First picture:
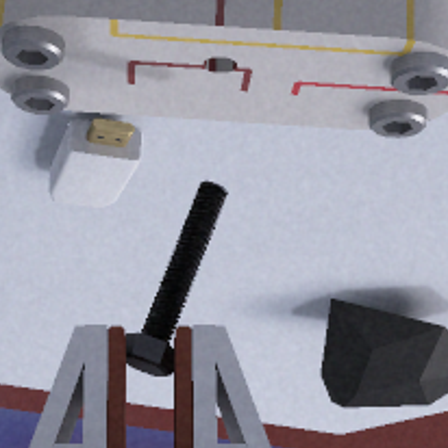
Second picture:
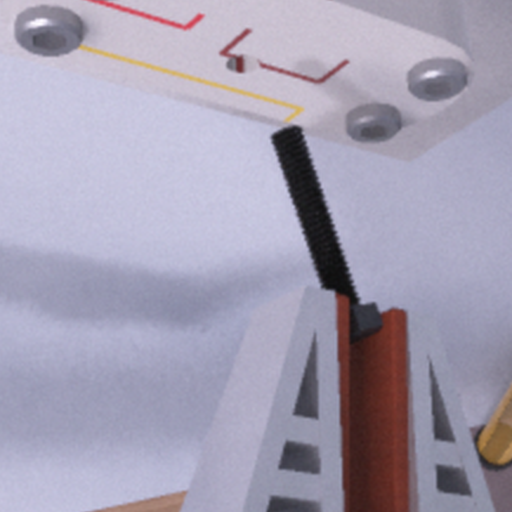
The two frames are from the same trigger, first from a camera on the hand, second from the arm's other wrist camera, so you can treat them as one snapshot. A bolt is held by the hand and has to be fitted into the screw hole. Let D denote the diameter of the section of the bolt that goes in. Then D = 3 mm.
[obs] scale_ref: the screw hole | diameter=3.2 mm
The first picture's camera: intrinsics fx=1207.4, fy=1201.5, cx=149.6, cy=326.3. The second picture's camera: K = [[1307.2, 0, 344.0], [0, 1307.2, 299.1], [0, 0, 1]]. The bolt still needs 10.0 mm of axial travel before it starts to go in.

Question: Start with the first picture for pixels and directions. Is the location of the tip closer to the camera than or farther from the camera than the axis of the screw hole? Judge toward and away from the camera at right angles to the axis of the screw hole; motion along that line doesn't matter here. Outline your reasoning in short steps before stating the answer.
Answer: The first picture: tip at (214, 188), screw hole at (220, 65)
The second picture: tip at (285, 131), screw hole at (243, 63)
Let g be the gap along the axis, d the offset away from the first picture's camera, and s the offset to the right in the first picture
s ≈ 0.1 mm
In the first picture it looks 11.6 mm out along the axis: 0.89 g + 0.45 d = 11.6
In the second picture it looks 6.0 mm out along the axis: 0.86 g - 0.43 d - 0.28 s = 6.0
Solving: g = 10.0 mm, d = 6.0 mm
Answer: farther
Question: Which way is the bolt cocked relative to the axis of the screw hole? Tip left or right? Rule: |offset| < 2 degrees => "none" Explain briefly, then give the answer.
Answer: Tip at (214, 188)
10 mm back along its center line: (177, 280)
If it were straight, that would be at (209, 287)
The difference has a component of 31.5 px left
At about 10.65 px/mm, that's 31.5 / 10.65 = 3.0 mm
Its tail end leans asin(3.0 / 10) = 17° that way, so its tip points right
Answer: right
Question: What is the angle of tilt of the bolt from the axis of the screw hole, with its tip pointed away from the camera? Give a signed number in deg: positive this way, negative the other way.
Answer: 2
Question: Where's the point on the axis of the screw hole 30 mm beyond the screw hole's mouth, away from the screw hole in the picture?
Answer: (203, 377)
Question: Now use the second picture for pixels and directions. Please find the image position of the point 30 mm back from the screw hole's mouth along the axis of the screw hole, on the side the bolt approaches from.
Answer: (267, 373)
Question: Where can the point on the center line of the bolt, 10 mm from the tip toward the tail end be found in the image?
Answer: (322, 239)
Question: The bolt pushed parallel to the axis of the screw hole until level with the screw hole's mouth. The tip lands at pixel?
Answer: (276, 32)
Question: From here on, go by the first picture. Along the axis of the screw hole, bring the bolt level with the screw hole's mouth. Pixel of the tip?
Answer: (219, 93)
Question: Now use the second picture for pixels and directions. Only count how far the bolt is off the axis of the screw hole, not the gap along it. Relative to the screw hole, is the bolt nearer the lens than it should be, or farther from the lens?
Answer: Nearer
